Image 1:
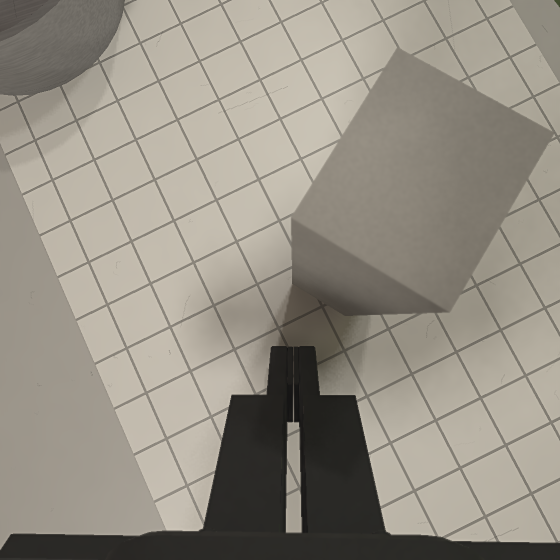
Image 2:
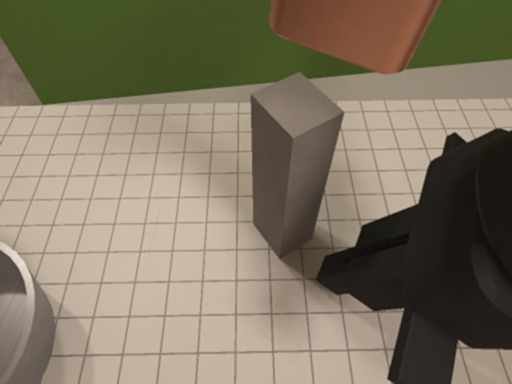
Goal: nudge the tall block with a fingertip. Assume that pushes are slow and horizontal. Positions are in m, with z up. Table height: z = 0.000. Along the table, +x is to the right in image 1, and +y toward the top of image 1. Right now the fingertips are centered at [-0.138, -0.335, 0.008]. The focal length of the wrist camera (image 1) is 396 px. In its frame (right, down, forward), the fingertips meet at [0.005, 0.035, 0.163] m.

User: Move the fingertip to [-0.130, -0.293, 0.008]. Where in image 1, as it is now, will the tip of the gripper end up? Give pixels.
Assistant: [310, 264]

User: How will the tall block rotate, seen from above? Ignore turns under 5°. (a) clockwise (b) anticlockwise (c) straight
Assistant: a

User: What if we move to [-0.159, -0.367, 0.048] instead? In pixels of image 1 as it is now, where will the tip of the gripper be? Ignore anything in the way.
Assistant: [225, 489]

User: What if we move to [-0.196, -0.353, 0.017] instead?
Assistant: [143, 413]

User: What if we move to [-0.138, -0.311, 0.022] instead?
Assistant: [292, 305]

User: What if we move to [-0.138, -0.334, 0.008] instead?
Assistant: [293, 362]

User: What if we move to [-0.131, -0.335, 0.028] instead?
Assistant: [311, 370]
